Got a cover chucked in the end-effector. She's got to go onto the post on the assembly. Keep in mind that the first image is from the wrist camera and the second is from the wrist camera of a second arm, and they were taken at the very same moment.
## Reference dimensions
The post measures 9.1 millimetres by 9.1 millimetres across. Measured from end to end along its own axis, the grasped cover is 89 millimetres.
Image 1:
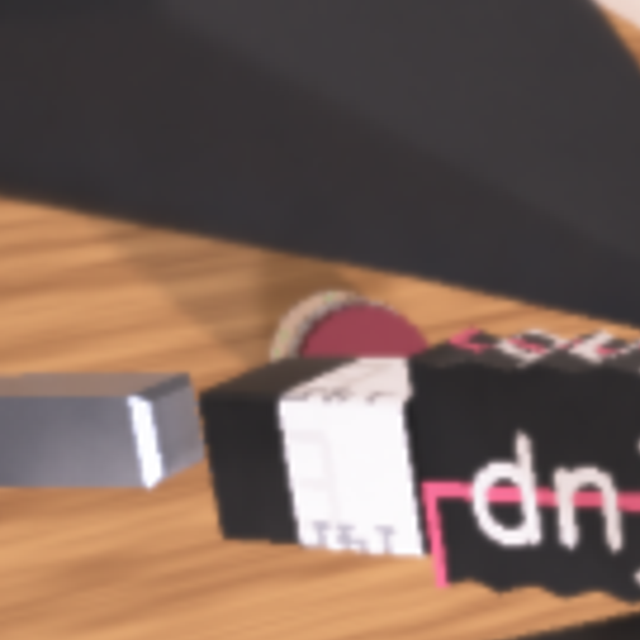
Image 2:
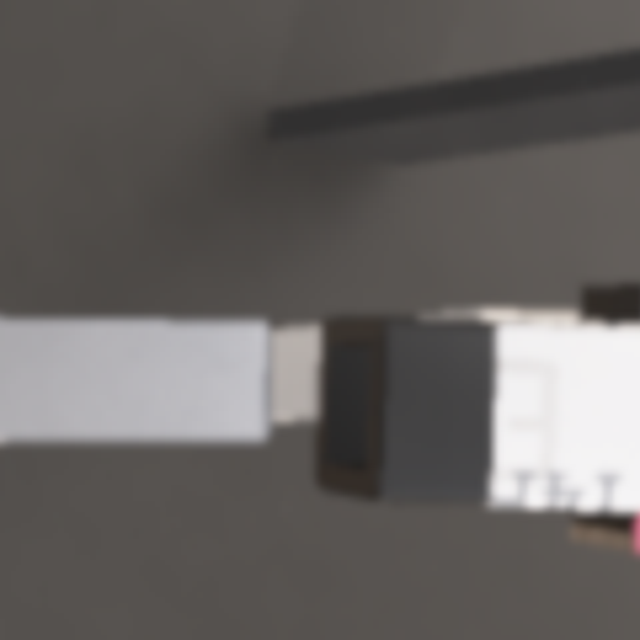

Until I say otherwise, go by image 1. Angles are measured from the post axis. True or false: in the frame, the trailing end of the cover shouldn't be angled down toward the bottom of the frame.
True

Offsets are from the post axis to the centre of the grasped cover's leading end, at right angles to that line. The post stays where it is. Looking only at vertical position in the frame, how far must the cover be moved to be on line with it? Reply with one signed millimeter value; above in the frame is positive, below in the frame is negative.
+1.6 mm

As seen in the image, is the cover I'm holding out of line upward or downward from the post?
downward

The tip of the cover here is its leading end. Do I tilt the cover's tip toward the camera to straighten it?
Yes.

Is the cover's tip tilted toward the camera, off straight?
No.

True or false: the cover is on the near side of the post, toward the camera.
False
